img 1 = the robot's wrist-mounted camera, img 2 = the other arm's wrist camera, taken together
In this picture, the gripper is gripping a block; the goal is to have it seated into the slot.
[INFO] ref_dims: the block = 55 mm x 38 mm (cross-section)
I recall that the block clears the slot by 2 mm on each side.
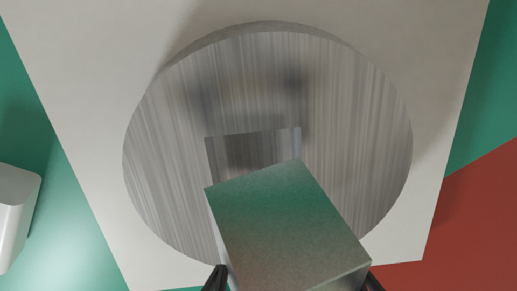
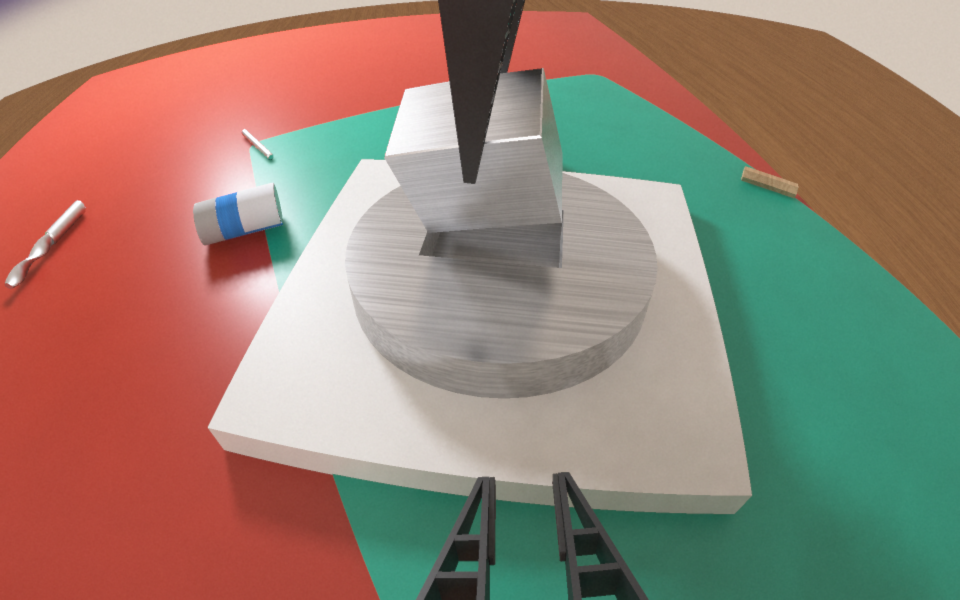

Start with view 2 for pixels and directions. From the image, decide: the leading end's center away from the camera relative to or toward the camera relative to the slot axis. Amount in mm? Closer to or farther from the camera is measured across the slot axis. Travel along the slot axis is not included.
Away, 2 mm
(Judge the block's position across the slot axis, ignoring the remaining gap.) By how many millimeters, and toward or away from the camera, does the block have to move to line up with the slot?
2 mm toward the camera.
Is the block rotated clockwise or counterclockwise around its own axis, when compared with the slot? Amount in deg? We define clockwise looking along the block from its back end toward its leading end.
0°
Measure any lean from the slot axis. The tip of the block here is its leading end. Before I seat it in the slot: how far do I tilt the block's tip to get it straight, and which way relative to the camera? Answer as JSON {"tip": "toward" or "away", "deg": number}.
{"tip": "toward", "deg": 17}
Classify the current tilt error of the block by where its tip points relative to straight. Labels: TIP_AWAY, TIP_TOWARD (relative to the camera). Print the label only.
TIP_AWAY
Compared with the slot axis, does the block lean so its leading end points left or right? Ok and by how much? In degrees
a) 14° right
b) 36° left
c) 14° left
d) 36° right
a
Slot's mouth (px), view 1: (258,186)
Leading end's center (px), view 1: (255,213)
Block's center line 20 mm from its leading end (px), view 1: (275,253)
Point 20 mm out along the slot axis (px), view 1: (261,215)
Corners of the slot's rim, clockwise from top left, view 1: (203,137), (301,126), (303,225), (223,234)
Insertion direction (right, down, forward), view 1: [-0.07, -0.52, 0.85]
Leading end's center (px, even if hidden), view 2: (497,192)
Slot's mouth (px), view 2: (495,230)
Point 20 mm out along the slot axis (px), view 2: (496,192)
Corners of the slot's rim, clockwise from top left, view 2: (439,200), (563,210), (561,268), (418,255)
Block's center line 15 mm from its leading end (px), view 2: (488,168)
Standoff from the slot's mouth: 19 mm
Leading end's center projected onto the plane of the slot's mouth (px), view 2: (496,227)
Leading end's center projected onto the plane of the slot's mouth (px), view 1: (253,186)
